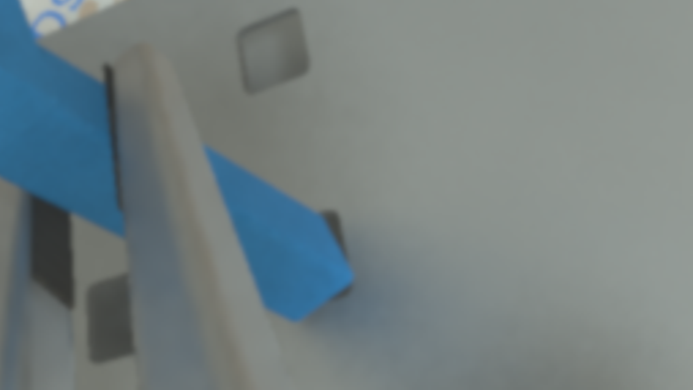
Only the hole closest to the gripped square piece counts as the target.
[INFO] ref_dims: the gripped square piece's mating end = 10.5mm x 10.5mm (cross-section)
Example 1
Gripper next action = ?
Twist the gripped square piece 19.4° clockwise, as seen from its back end. Shift the gripped square piece 0.8 mm toward the top of the picture and 0.7 mm away from the viewer. Then push it straight in.
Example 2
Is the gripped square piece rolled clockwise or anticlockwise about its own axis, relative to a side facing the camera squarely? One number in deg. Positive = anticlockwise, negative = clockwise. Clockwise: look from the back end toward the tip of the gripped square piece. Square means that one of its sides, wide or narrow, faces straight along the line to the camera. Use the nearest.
-31.8
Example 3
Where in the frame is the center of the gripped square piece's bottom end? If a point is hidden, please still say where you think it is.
x=308, y=268
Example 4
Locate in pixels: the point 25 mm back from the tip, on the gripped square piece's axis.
x=199, y=208
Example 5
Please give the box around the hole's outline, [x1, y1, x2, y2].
[263, 206, 354, 315]
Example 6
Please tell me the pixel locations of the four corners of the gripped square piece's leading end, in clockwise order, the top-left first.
x=267, y=258, x=319, y=219, x=351, y=278, x=296, y=319
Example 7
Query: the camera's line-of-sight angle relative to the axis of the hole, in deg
33.1°
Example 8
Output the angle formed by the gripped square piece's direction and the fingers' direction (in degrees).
67.8°
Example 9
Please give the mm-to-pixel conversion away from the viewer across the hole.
6.9
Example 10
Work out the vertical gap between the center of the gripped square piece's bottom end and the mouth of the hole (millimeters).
0.2 mm
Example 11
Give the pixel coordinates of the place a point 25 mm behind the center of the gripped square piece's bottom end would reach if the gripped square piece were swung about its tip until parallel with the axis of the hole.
x=199, y=209
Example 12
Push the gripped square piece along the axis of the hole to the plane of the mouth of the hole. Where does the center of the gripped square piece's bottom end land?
x=308, y=268
